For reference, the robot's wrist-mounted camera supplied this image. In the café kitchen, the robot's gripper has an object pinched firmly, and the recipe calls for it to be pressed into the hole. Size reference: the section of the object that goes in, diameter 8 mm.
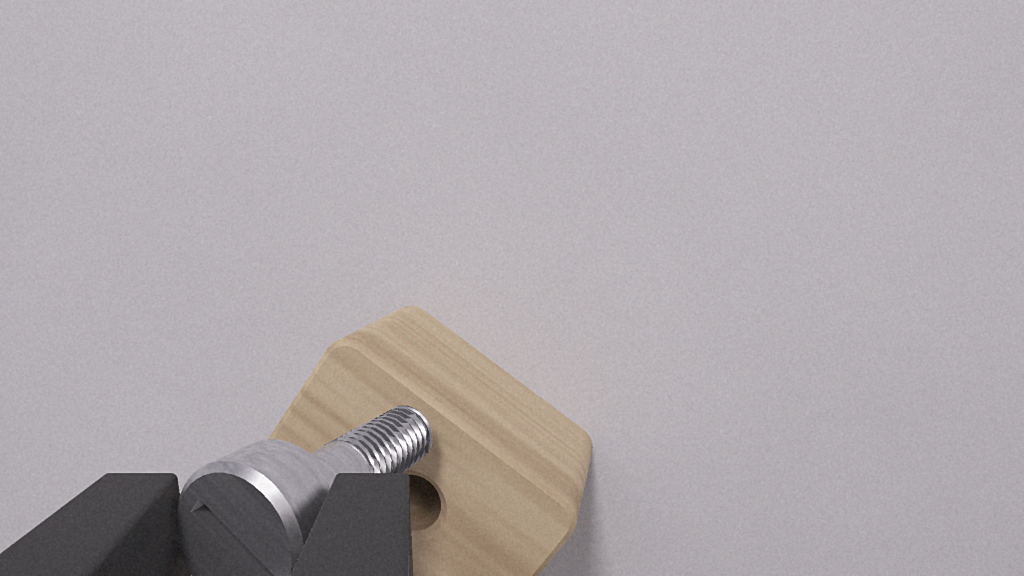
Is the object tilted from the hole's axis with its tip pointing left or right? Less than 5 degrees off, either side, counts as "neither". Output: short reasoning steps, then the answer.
Tip at x=408, y=433
30 mm back along its center line: x=248, y=532
If it were straight, that would be at x=300, y=544
The difference has a component of 55.5 px left
At about 9.82 px/mm, that's 55.5 / 9.82 = 5.7 mm
Its tail end leans asin(5.7 / 30) = 11° that way, so its tip points right
Answer: Right
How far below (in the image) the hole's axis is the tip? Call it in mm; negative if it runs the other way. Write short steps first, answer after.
Tip at x=408, y=433, hole at x=409, y=506
Gap along the axis ≈ 2.7 mm
Pushed straight in, it lands at x=414, y=426
Its miss has a component of 80.5 px up in the image
Scale that way ≈ 6.85 px/mm
Offset = 80.5 / 6.85 = 11.8 mm
Answer: -11.8
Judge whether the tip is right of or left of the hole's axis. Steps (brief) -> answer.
Tip at x=408, y=433, hole at x=409, y=506
Gap along the axis ≈ 2.7 mm
Pushed straight in, it lands at x=414, y=426
Its miss has a component of 6.6 px right
Scale that way ≈ 6.9 px/mm
Offset = 6.6 / 6.9 = 1.0 mm
Answer: Right
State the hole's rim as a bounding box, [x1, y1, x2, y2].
[381, 477, 438, 534]
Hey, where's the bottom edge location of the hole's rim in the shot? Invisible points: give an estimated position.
x=410, y=534
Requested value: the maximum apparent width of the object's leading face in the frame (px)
57 px
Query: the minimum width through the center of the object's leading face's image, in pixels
47 px
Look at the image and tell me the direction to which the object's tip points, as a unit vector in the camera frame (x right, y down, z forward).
[0.37, -0.13, 0.92]
